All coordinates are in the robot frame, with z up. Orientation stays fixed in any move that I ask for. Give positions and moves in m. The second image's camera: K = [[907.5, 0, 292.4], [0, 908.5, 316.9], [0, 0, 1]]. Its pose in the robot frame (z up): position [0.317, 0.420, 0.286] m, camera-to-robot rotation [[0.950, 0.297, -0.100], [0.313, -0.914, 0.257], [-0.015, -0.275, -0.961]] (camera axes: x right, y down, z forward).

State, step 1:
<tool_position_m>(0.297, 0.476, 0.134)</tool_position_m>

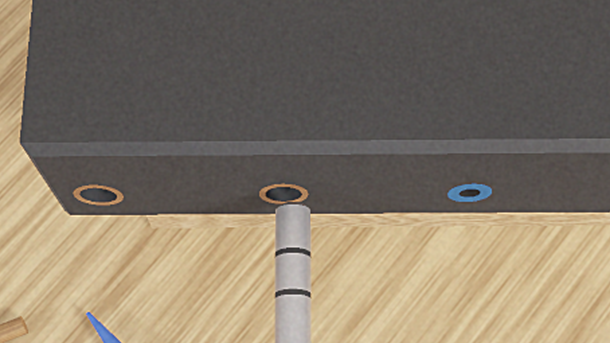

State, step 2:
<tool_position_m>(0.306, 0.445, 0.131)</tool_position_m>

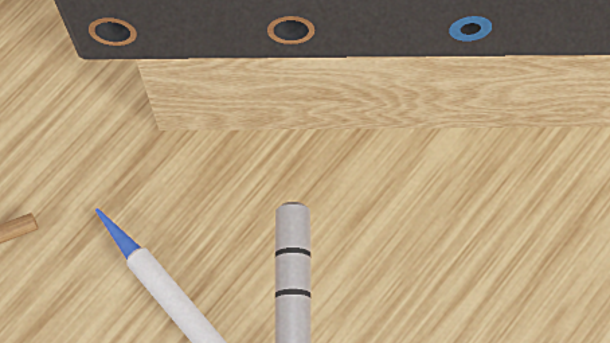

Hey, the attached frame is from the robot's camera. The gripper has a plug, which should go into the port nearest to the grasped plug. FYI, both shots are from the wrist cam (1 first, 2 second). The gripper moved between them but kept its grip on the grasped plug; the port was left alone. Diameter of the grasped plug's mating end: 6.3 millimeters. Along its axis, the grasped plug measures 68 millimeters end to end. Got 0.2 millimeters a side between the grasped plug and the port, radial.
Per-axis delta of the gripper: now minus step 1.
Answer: (0.009, -0.031, -0.003)
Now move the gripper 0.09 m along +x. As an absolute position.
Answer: (0.396, 0.445, 0.131)
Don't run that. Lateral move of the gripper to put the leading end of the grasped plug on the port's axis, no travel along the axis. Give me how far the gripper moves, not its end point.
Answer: (0.000, 0.000, 0.002)
